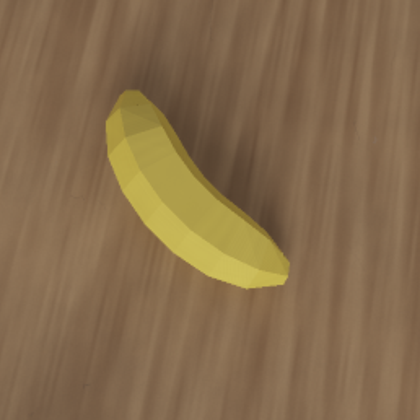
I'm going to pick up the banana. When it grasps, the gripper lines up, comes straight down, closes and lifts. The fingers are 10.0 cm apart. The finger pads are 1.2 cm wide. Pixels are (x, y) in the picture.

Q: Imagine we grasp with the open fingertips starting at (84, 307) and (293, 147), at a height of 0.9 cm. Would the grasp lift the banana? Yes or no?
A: Yes
